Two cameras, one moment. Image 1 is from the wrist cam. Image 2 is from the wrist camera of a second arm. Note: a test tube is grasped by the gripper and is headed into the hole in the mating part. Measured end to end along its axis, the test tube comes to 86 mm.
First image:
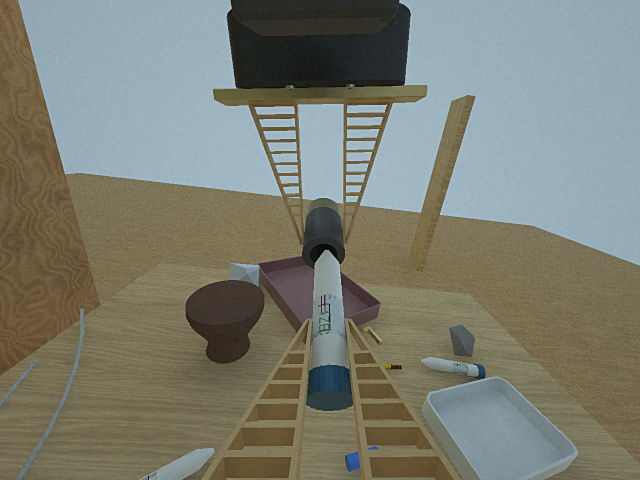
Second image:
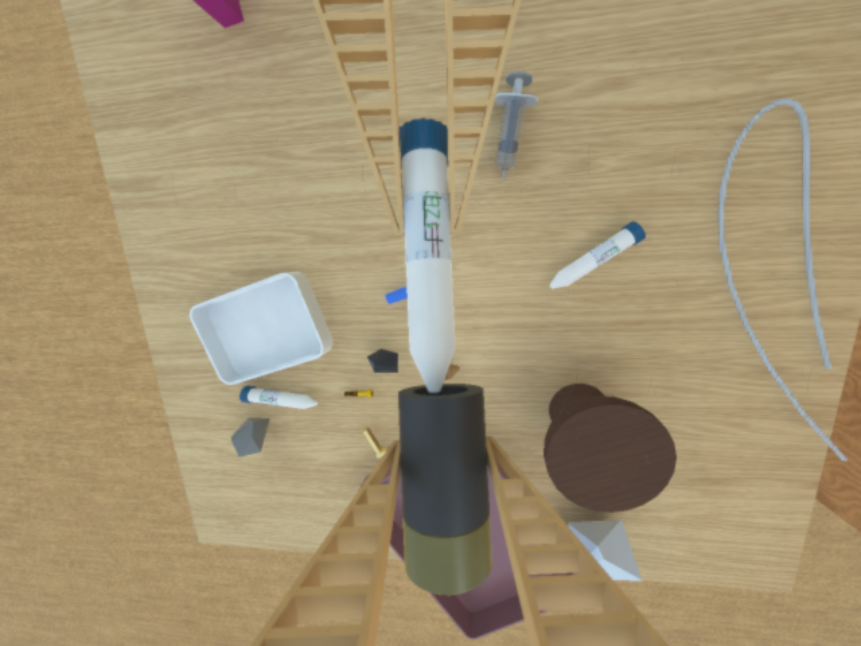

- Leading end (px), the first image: [326, 251]
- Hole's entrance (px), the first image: [323, 254]
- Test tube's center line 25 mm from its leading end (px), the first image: [327, 279]
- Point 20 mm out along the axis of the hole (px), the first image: [323, 276]
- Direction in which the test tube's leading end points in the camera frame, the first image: [-0.01, -0.59, 0.81]
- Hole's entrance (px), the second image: [440, 390]
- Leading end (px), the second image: [434, 391]
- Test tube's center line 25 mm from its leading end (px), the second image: [431, 315]
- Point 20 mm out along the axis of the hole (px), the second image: [438, 331]
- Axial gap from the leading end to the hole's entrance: 0.2 mm
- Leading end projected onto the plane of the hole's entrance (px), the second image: [434, 391]
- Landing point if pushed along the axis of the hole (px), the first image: [326, 251]

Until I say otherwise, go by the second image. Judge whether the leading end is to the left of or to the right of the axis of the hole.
Left

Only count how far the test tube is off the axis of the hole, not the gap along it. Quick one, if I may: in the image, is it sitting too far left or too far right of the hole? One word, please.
left

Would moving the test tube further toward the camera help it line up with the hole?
No

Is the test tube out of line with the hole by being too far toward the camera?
Yes
